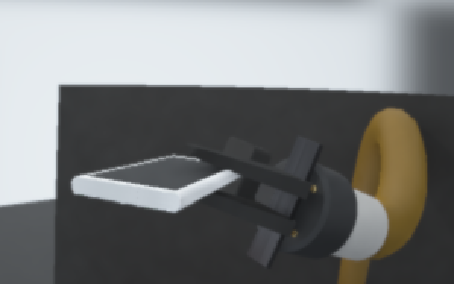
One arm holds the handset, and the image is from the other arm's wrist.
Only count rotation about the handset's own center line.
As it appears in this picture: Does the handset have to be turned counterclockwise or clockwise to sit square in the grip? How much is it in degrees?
15.0° clockwise
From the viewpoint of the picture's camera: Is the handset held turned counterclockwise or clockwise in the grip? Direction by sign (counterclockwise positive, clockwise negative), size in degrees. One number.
15.0
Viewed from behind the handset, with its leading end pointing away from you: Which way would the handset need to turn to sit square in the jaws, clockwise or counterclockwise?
counterclockwise
